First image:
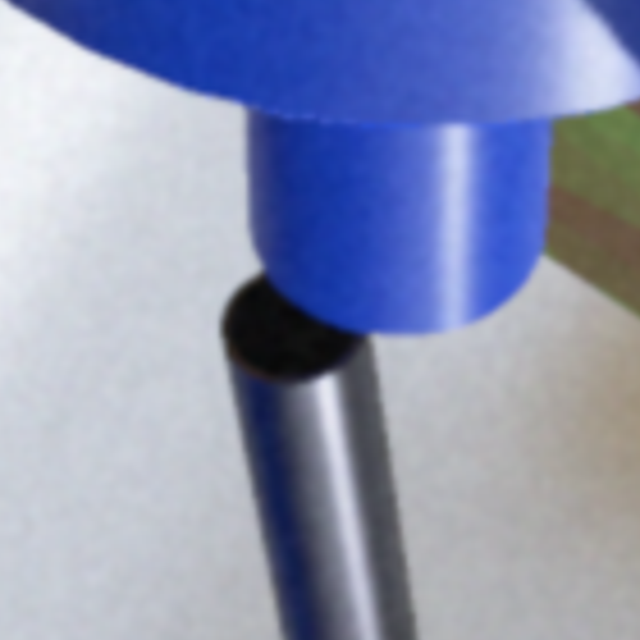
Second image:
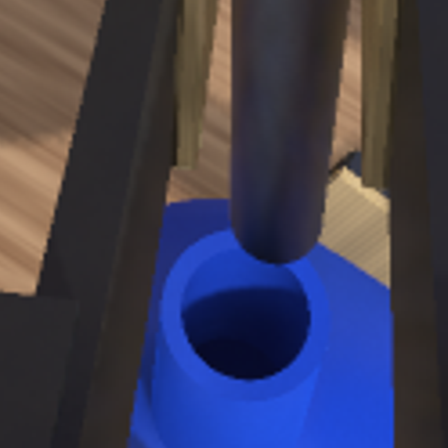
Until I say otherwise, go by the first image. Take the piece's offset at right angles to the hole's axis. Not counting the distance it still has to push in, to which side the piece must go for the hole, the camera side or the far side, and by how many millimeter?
To the camera side, 1 mm.
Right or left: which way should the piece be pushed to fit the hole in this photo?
It should be pushed to the right.
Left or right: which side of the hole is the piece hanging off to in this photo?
left
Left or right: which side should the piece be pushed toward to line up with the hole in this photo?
right
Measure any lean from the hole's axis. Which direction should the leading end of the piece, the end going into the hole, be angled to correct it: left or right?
right
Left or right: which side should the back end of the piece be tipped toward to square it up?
Left
